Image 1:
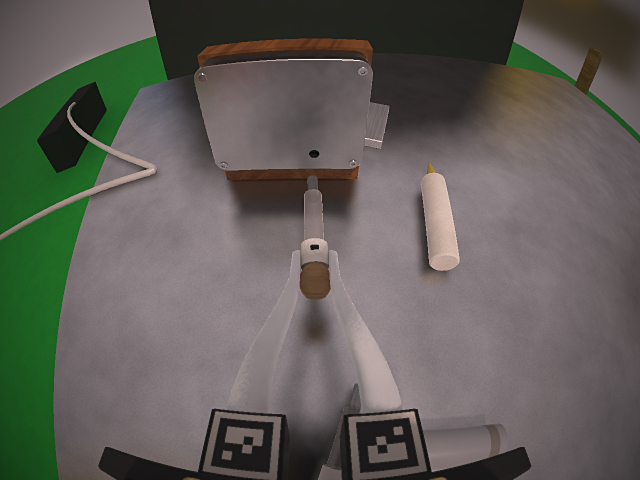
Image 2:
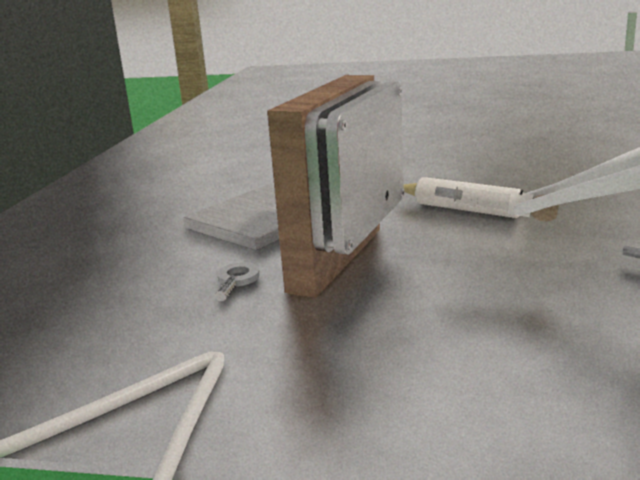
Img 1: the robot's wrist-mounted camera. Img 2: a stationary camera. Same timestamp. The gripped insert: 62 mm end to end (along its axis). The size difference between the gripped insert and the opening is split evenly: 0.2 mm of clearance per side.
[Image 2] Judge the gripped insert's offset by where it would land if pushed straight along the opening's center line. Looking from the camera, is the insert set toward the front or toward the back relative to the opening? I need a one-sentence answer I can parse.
It is set toward the front.

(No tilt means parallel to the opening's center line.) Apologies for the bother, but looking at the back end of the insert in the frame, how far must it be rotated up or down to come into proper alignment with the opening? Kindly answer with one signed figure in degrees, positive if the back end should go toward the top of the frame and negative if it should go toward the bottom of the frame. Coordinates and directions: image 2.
+4°

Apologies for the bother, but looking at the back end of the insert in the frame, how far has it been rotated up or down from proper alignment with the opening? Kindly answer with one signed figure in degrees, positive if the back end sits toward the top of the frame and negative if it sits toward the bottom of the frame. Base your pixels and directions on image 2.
-4°

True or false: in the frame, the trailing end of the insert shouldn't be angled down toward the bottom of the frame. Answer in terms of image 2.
True

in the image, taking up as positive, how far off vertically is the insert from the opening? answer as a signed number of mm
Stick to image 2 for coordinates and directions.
+4.6 mm

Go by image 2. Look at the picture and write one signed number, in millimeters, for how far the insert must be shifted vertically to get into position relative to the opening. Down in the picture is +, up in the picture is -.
+4.6 mm

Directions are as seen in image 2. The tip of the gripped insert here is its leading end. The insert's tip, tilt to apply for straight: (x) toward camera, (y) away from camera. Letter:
y

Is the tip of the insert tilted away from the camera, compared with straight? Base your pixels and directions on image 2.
No

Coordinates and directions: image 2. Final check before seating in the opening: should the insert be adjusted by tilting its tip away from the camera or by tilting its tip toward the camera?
It should be adjusted by tilting its tip 3° away from the camera.
